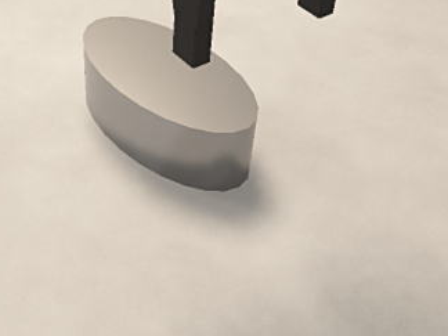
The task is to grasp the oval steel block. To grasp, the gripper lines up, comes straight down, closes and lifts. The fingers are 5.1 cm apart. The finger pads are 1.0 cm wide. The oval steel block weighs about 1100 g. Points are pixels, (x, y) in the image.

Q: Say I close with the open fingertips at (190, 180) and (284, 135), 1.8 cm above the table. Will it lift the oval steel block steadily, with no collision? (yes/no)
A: no
